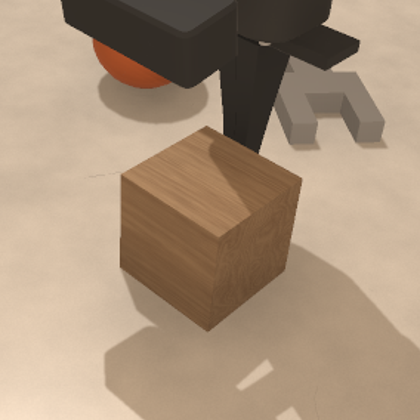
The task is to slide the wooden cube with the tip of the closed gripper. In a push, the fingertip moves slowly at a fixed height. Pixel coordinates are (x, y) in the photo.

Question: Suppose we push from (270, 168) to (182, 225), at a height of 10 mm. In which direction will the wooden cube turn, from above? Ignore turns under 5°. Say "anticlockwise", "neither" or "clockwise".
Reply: anticlockwise
